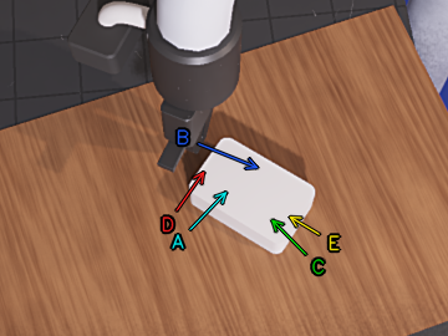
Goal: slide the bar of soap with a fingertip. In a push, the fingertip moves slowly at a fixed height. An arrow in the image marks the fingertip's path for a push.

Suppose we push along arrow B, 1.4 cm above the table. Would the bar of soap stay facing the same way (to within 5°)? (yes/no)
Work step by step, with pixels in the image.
The push goes from (198, 143) to (256, 167).
In the image, it goes mostly right.
The center of mass is at (251, 195).
The push's line passes above the center of mass.
Pushing right, above the center of mass, turns it clockwise.
Answer: no
